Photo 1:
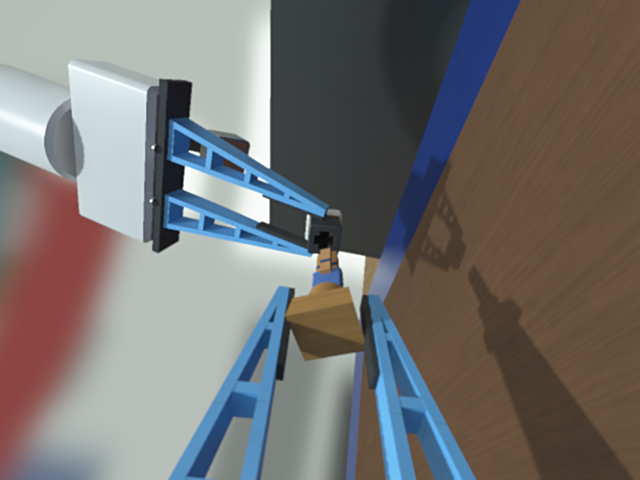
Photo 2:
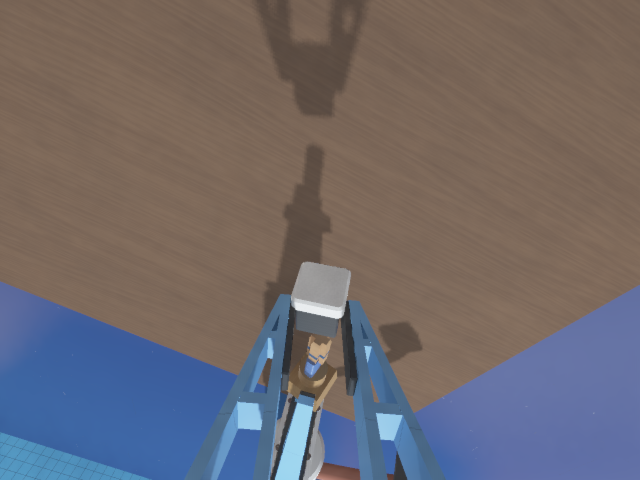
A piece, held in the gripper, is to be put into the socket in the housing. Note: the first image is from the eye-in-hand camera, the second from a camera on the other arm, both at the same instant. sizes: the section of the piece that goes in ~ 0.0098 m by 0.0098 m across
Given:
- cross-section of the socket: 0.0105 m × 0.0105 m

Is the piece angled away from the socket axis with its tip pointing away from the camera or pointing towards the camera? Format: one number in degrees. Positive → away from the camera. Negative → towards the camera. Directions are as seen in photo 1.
-4
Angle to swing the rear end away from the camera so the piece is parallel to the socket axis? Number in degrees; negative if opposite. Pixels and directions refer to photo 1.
-4
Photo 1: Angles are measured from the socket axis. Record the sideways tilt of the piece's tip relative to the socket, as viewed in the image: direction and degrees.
Right, 3°
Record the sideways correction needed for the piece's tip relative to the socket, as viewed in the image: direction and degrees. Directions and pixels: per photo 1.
Left, 3°
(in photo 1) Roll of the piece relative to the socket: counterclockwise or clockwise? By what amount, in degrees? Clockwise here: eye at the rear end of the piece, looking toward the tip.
21 degrees counterclockwise
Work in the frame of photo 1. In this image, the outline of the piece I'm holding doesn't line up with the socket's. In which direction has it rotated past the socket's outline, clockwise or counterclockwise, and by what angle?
Counterclockwise, 21°.
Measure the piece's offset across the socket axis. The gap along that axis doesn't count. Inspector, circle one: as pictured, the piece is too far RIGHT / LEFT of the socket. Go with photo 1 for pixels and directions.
Right
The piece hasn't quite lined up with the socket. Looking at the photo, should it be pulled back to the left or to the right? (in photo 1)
It should be pulled back to the left.
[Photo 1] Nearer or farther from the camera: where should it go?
farther
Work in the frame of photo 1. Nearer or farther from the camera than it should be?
nearer
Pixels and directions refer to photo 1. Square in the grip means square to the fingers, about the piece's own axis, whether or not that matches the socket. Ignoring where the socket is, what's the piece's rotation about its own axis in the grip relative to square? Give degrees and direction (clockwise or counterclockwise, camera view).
21° counterclockwise
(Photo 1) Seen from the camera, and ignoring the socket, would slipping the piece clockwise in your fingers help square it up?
Yes
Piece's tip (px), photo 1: x=327, y=255
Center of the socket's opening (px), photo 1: x=324, y=240
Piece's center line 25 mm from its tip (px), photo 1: x=327, y=287
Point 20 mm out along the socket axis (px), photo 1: x=325, y=258
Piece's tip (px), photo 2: x=321, y=337
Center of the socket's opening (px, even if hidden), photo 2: x=319, y=316
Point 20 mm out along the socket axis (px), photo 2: x=317, y=338
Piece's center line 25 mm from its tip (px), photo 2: x=315, y=361
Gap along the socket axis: 20 mm
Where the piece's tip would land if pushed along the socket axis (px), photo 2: x=323, y=315
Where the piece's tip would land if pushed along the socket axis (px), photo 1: x=326, y=238
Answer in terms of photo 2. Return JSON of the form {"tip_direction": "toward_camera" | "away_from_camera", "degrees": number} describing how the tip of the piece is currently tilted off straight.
{"tip_direction": "away_from_camera", "degrees": 2}
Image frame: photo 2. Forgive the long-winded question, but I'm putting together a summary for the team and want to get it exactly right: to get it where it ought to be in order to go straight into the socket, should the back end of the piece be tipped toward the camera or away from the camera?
Away
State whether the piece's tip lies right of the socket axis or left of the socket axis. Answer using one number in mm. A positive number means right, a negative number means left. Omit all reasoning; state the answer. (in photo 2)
2
